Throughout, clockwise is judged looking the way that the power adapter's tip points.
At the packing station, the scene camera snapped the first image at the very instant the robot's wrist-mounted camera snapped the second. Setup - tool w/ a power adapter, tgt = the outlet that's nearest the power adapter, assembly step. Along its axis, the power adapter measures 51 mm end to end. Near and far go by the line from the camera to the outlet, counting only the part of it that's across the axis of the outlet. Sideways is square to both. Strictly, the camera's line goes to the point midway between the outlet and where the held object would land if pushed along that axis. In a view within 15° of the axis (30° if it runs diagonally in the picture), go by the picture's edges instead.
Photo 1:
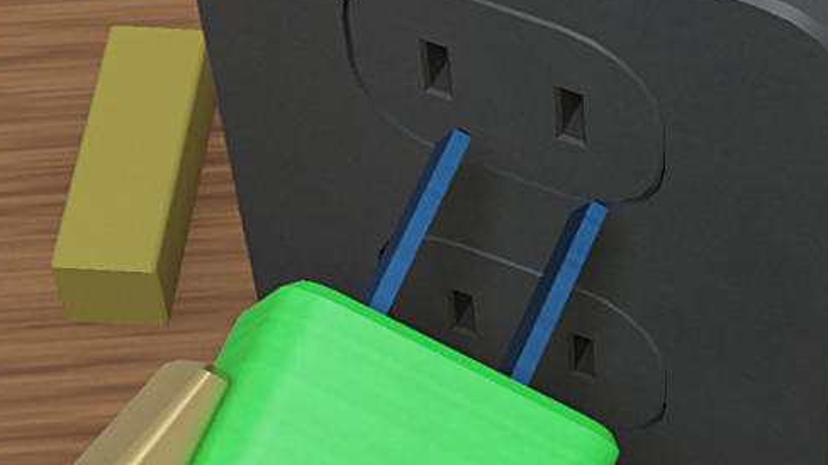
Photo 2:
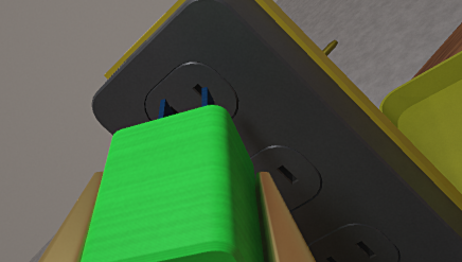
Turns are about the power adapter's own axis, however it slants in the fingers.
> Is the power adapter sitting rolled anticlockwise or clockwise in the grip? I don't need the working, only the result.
Anticlockwise
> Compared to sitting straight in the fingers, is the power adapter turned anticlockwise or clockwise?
Anticlockwise
